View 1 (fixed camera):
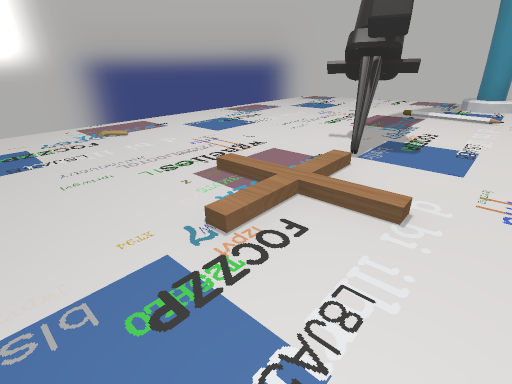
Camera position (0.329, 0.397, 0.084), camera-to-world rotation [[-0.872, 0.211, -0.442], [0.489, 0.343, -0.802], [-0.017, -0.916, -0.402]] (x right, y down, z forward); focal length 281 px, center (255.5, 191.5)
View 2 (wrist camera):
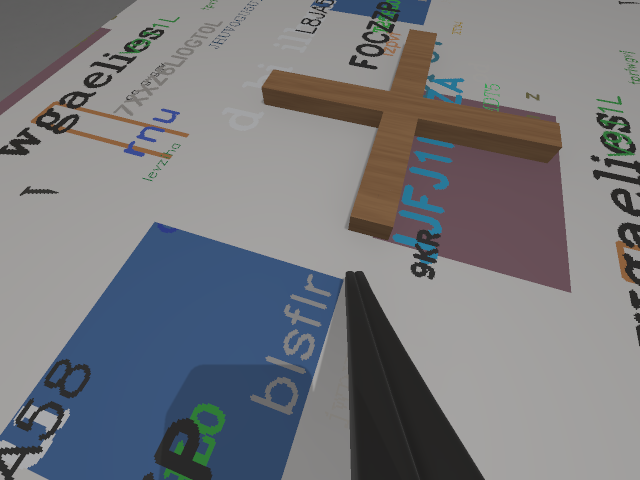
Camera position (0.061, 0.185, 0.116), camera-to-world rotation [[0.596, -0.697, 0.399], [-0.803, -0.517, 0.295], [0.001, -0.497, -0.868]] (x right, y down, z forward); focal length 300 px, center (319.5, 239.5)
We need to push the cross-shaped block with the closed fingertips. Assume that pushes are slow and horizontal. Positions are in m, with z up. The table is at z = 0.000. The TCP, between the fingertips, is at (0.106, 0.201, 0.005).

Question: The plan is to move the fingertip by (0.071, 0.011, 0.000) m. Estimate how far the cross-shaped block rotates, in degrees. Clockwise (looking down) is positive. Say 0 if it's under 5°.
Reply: -9
